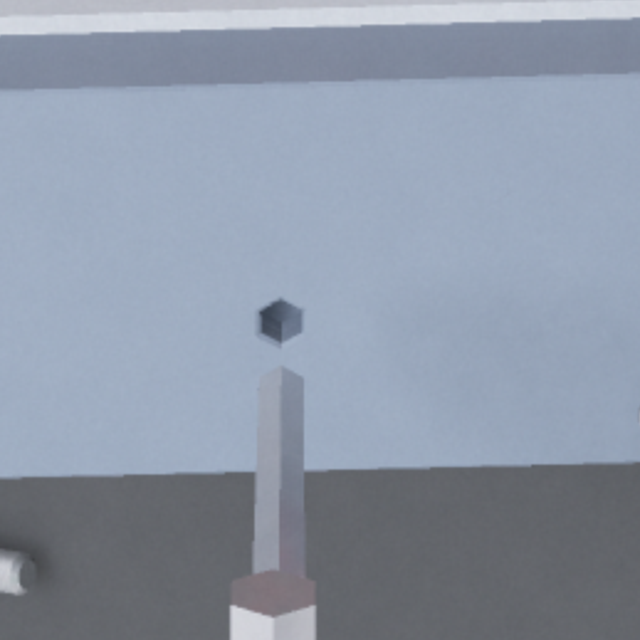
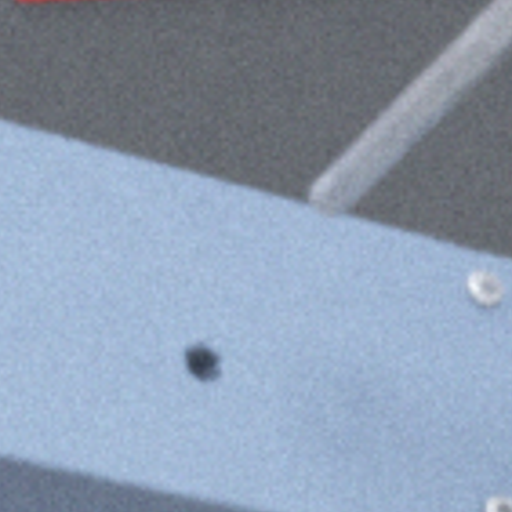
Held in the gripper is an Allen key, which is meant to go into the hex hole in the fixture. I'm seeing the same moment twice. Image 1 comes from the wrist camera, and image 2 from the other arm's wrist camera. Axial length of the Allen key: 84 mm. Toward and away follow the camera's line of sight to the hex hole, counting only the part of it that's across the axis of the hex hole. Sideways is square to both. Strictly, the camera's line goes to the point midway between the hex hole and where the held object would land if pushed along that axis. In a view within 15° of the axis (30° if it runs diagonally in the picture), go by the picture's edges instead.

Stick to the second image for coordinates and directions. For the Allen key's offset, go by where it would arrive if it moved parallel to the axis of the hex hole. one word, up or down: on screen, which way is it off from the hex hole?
up
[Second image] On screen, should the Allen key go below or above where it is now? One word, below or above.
below
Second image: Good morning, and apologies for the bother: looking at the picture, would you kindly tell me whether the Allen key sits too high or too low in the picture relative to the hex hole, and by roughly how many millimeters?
Too high, by 3.7 mm
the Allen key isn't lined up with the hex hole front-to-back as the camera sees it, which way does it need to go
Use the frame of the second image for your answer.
forward, toward the camera
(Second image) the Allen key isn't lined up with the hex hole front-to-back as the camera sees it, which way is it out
back, away from the camera
